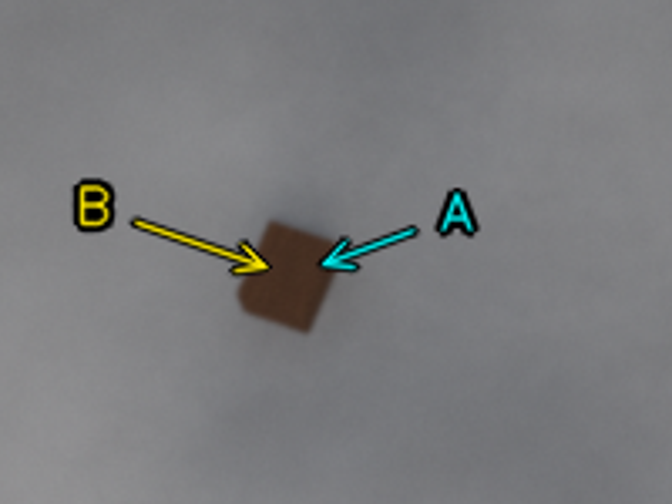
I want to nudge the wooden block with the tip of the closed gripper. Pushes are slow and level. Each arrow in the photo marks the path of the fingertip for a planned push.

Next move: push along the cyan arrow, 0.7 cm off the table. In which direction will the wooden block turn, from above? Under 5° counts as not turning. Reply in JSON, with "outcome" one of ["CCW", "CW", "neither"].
{"outcome": "CCW"}
